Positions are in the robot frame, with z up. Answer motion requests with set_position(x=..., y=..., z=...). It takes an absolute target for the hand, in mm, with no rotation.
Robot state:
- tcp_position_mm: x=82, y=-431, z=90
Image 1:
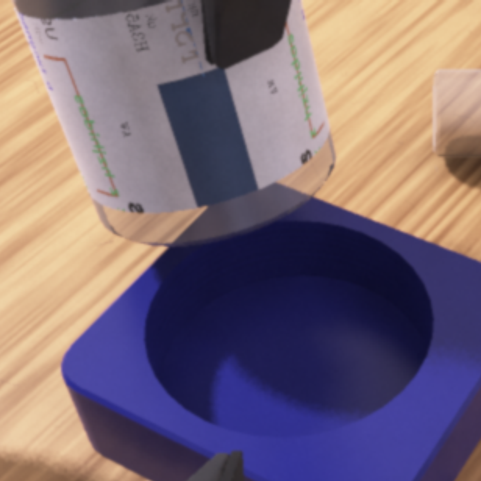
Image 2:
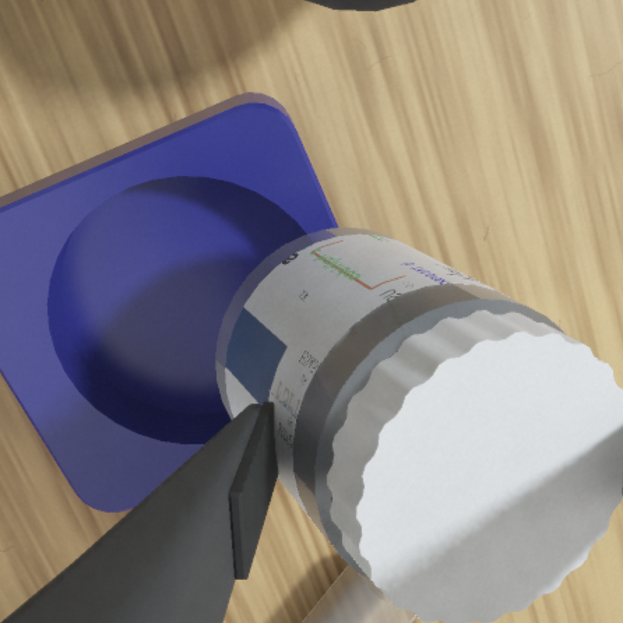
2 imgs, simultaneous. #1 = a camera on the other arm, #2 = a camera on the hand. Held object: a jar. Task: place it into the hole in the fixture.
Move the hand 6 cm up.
set_position(x=82, y=-431, z=150)
